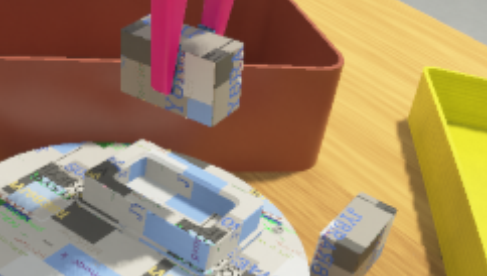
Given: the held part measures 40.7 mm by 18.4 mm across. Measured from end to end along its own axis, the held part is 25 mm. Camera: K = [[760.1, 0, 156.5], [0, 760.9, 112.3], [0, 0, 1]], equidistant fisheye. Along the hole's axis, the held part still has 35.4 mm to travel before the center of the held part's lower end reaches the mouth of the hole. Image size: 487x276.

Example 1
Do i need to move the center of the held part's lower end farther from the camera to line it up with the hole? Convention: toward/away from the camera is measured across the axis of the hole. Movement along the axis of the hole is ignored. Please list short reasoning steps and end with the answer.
Bottom at (179, 98), hole at (174, 187)
Gap along the axis ≈ 35.4 mm
Pushed straight in, it lands at (165, 178)
Its miss has a component of 7.3 px farther from the camera
Scale that way ≈ 1.47 px/mm
Offset = 7.3 / 1.47 = 5.0 mm
So: no
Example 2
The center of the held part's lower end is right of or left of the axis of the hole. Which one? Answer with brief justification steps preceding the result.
Bottom at (179, 98), hole at (174, 187)
Gap along the axis ≈ 35.4 mm
Pushed straight in, it lands at (165, 178)
Its miss has a component of 10.2 px left
Scale that way ≈ 2.61 px/mm
Offset = 10.2 / 2.61 = 3.9 mm
So: left
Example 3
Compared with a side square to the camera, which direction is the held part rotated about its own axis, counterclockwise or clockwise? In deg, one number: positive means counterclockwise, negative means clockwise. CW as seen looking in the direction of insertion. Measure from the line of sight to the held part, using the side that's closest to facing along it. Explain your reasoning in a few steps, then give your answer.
Across its bottom, its midline runs from (135, 82) to (226, 117)
Square to the camera, that would run from (123, 96) to (235, 100)
So it's rolled about 35° clockwise
So: -35
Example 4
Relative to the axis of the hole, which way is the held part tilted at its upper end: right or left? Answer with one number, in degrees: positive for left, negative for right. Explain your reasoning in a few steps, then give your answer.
Bottom at (179, 98)
20 mm back along its center line: (181, 49)
If it were straight, that would be at (187, 49)
The difference has a component of 6.5 px left
At about 2.85 px/mm, that's 6.5 / 2.85 = 2.3 mm
Its upper end leans asin(2.3 / 20) = 7° that way, so its bottom points right
So: 7
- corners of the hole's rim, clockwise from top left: (110, 173), (146, 152), (239, 201), (206, 227)
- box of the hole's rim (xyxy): [110, 152, 239, 227]
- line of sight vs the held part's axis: 60°
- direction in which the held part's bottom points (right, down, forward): [-0.02, 0.86, 0.51]
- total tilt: 7°
